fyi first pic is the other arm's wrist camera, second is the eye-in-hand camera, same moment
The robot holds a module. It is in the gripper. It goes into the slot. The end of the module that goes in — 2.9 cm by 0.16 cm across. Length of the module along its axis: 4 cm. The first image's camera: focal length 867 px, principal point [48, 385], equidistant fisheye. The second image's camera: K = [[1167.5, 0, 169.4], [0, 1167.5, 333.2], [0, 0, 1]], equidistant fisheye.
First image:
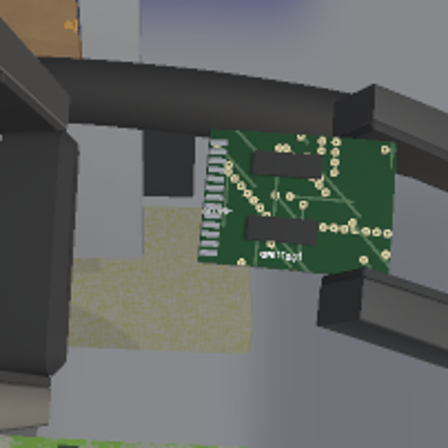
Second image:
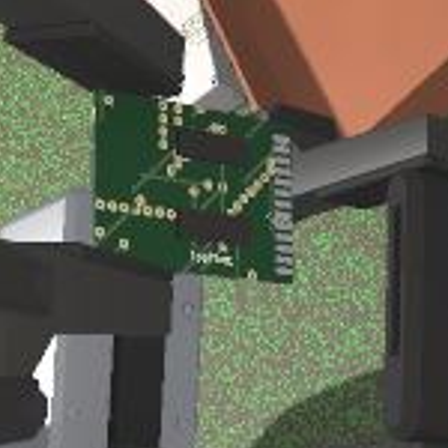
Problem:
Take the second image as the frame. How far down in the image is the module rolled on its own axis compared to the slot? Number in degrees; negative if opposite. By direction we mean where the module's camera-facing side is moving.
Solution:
-1
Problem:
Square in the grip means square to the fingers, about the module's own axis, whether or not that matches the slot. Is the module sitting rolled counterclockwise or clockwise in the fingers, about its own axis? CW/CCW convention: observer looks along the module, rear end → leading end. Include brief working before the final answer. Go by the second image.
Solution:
Across its leading end, its midline runs from [288, 126] to [291, 284]
Square in the fingers, that would run from [292, 124] to [287, 285]
So it's rolled about 6° counterclockwise
=> counterclockwise
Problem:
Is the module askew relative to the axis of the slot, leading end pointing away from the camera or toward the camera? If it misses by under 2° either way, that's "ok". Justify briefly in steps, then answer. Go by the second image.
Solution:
If it were straight, the module would be seen about 52° from end-on
It's seen about 53° from end-on
Its rear end leans 53 - 52 = 1° away from the camera, so its leading end points toward the camera
=> ok
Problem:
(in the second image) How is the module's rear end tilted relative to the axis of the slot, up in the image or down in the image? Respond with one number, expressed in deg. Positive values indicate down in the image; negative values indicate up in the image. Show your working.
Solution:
Leading end at [290, 204]
30 mm back along its center line: [144, 181]
If it were straight, that would be at [150, 168]
The difference has a component of 13.7 px down in the image
At about 6.09 px/mm, that's 13.7 / 6.09 = 2.2 mm
Its rear end leans asin(2.2 / 30) = 4° that way, so its leading end points up in the image
=> +4
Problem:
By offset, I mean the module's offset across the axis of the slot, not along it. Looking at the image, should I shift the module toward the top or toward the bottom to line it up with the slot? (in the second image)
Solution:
Shift it toward the bottom of the image.
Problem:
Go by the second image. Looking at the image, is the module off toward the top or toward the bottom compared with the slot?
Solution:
It's off toward the top of the image.
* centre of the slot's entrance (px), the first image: [71, 233]
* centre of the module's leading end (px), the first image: [204, 195]
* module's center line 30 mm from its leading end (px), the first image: [347, 206]
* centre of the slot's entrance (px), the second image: [396, 279]
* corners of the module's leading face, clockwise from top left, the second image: [285, 127], [290, 125], [294, 283], [289, 284]
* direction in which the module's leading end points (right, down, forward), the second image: [0.85, 0.06, 0.52]
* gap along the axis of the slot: 28.1 mm
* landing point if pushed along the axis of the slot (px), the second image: [400, 232]
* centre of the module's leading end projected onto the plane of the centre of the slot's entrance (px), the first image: [75, 194]
